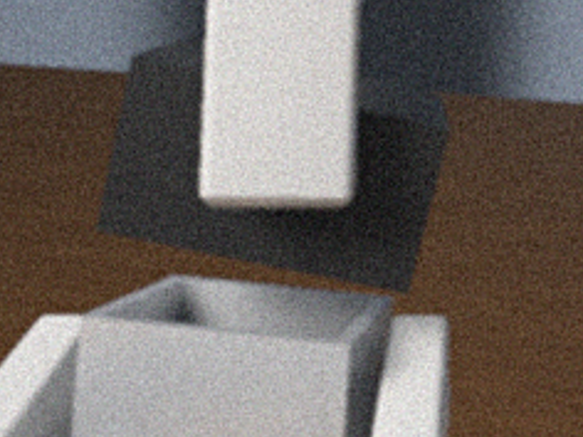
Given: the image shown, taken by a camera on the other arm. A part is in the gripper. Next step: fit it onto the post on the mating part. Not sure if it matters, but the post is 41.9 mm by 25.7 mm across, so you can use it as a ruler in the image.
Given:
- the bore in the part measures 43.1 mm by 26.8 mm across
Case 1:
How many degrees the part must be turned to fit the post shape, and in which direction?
15° clockwise
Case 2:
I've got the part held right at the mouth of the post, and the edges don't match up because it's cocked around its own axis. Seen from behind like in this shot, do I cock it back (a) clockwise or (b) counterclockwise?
a
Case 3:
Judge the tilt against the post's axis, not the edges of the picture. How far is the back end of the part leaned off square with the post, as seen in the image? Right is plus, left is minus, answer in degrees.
9°
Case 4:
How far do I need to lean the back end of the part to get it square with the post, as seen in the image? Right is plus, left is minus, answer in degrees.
-9°
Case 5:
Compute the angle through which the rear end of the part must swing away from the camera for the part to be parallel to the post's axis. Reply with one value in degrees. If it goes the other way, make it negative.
11
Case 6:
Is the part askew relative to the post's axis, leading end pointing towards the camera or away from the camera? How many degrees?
11° away
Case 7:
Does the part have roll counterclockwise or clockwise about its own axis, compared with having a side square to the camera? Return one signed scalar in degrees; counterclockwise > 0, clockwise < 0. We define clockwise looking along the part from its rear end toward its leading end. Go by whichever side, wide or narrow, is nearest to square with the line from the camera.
-5
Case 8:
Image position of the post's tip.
[250, 306]
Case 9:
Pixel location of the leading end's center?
[273, 229]
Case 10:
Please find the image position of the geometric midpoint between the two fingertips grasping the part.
[292, 181]
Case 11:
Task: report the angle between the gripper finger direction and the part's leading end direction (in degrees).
15
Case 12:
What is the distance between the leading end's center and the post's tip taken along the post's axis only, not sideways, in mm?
13
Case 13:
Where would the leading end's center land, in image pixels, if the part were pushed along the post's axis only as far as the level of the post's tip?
[268, 308]
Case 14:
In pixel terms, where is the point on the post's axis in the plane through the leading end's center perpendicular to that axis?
[255, 227]
